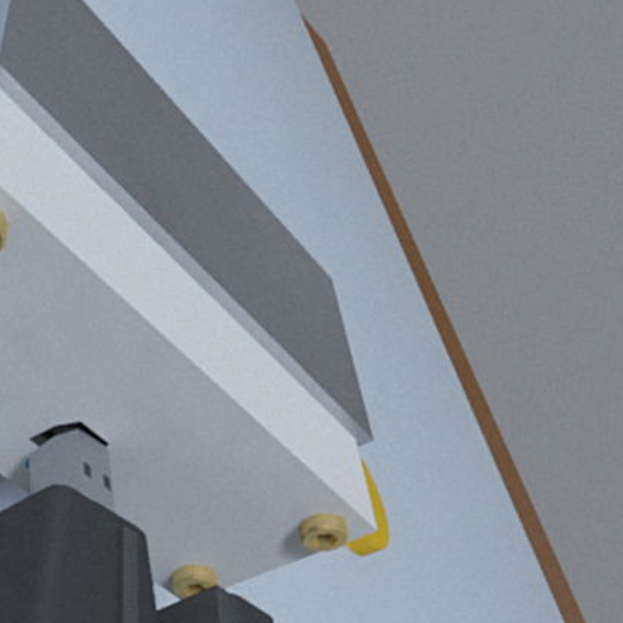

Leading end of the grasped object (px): [72, 451]
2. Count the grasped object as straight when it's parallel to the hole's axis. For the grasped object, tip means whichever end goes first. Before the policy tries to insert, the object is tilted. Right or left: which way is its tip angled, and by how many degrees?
Left, 6 degrees
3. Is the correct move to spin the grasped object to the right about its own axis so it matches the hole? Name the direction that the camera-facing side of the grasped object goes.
Yes
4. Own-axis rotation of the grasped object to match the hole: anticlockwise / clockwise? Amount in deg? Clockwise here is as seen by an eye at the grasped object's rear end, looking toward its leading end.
Clockwise, 4°
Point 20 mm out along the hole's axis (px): [63, 603]
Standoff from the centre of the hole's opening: 0.6 mm
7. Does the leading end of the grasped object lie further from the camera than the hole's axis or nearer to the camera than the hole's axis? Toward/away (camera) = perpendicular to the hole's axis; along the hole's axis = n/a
Further
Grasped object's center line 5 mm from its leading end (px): [74, 486]
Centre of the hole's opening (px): [72, 443]
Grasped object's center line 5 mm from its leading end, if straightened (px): [70, 487]
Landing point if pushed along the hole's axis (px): [72, 447]
